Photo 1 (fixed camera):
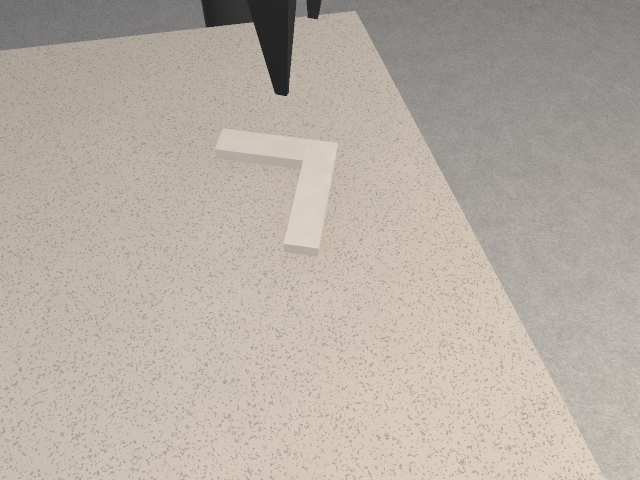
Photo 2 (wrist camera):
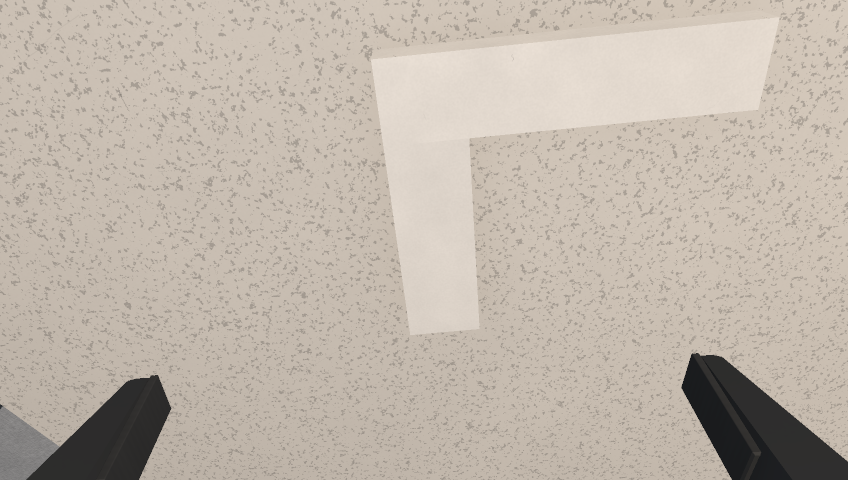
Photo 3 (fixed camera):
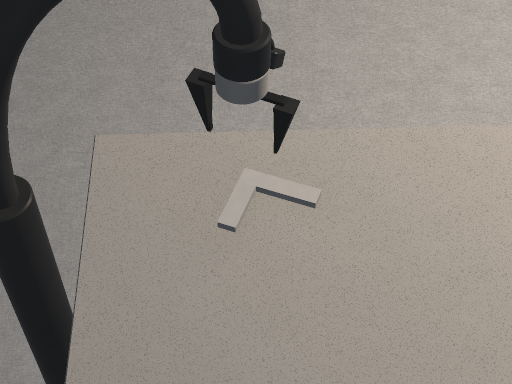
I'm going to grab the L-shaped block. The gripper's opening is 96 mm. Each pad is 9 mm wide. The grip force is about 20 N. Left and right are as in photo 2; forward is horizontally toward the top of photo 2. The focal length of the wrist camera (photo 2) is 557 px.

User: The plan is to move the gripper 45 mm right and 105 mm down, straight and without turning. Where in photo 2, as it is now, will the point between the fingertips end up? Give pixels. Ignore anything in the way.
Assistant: (545, 152)

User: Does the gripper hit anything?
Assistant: Yes

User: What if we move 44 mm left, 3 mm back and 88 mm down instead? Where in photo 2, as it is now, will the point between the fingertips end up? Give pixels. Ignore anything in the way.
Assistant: (280, 184)

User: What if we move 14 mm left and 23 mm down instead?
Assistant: (358, 302)

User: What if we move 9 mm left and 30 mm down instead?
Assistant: (381, 283)
